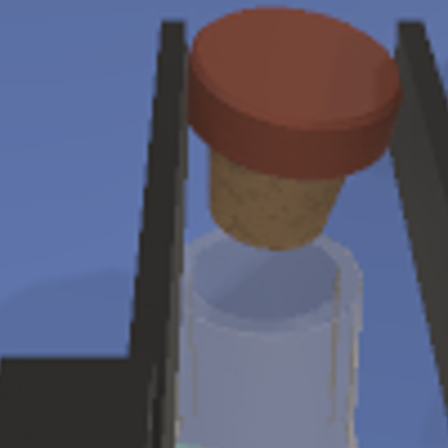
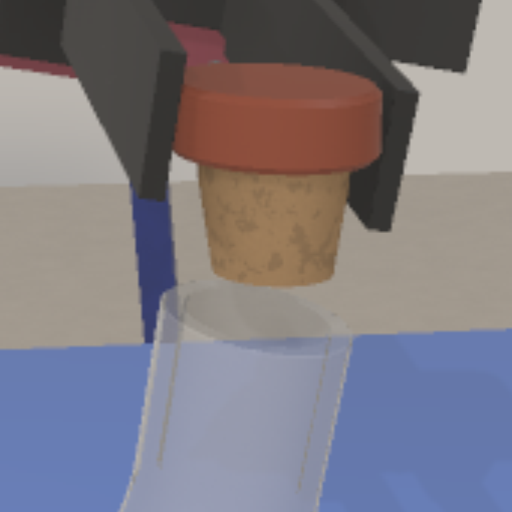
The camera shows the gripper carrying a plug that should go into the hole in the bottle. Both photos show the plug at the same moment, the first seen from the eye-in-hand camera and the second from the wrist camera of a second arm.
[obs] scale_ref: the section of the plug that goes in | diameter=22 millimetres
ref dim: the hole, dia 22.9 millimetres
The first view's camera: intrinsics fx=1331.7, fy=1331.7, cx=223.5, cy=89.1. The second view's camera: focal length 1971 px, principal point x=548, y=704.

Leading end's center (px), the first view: x=266, y=211
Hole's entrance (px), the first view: x=265, y=274
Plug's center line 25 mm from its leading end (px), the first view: x=295, y=74
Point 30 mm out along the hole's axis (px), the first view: x=268, y=101
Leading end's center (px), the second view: x=272, y=270
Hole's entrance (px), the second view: x=258, y=316
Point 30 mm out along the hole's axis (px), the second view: x=294, y=123
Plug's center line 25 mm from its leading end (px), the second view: x=274, y=98
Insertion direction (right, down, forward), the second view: [-0.24, 0.84, 0.48]
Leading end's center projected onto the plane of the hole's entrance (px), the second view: x=262, y=326
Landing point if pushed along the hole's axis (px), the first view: x=266, y=259

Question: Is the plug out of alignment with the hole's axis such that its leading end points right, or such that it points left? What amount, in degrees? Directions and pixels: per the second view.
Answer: Right, 10°

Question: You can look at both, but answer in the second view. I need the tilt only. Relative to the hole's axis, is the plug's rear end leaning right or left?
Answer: Left

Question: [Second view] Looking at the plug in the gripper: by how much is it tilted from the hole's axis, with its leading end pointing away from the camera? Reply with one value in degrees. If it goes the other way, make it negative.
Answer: -3

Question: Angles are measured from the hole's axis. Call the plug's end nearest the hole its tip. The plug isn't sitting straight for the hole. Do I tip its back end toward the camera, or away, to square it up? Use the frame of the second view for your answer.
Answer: Toward

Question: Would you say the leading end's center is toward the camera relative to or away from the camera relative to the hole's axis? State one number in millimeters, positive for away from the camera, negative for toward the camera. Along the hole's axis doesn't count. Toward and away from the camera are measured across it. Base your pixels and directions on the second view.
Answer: -4

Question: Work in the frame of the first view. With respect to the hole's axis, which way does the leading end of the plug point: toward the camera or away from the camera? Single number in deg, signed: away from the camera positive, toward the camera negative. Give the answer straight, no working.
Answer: 6

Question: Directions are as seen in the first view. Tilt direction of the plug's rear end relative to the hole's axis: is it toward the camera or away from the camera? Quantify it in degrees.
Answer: Toward, 6°
